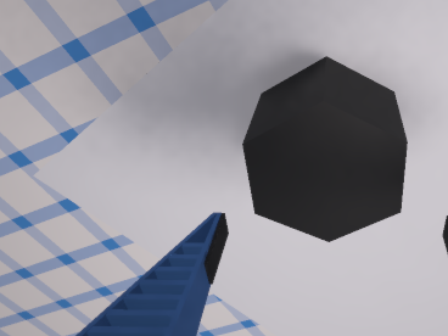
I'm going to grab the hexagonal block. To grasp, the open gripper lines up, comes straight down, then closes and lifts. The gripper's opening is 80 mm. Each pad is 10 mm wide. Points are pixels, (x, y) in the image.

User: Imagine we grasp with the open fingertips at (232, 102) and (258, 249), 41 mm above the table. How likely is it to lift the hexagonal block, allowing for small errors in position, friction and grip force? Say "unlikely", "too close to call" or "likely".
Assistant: too close to call
